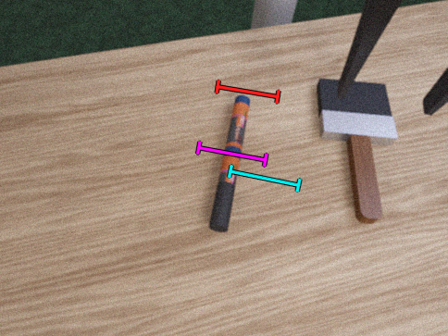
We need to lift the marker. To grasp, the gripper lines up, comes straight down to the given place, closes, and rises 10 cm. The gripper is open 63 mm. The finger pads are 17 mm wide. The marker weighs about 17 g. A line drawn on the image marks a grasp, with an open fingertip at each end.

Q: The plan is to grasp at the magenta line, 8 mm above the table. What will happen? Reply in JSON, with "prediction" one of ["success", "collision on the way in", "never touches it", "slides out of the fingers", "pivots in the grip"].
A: {"prediction": "success"}
